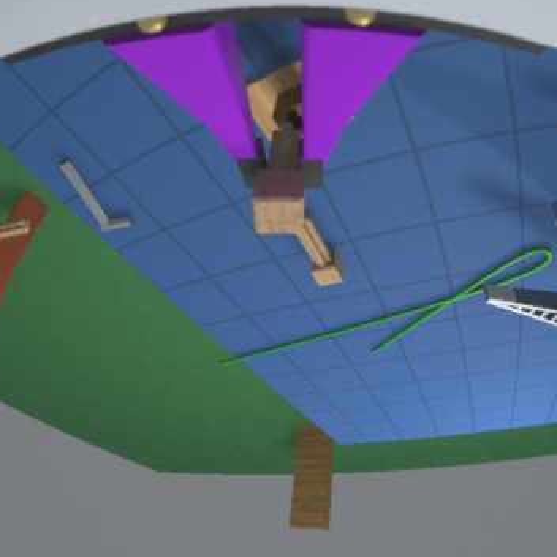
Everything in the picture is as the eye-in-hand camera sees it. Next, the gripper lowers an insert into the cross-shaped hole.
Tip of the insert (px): (287, 133)
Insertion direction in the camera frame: [0.09, -0.88, 0.47]
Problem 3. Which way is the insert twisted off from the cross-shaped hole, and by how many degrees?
Clockwise, 28°
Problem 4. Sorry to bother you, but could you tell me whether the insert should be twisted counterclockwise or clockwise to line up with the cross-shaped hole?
Counterclockwise
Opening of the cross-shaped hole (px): (296, 123)
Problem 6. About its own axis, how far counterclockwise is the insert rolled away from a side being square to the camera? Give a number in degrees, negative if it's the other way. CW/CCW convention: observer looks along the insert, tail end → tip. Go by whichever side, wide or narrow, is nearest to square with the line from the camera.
6
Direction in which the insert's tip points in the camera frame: [0.05, -0.88, 0.47]
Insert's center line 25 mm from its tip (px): (283, 166)
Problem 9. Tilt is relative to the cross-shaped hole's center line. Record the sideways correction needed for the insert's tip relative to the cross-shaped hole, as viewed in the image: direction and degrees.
Right, 2°
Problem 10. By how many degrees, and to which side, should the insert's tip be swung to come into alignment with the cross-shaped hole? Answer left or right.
2 degrees, right
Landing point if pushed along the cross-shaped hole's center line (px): (288, 127)
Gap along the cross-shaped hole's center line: 5.0 mm
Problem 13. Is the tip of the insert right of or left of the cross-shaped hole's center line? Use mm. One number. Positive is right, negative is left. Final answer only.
-3.1
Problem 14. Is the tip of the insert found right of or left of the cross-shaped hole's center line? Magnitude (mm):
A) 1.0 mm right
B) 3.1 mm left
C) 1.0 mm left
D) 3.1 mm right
B
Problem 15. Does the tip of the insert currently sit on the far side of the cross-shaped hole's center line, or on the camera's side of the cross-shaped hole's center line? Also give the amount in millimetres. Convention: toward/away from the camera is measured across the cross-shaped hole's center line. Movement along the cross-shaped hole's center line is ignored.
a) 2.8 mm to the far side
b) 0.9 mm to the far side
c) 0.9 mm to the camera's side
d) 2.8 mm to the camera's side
a
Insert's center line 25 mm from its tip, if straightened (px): (280, 166)
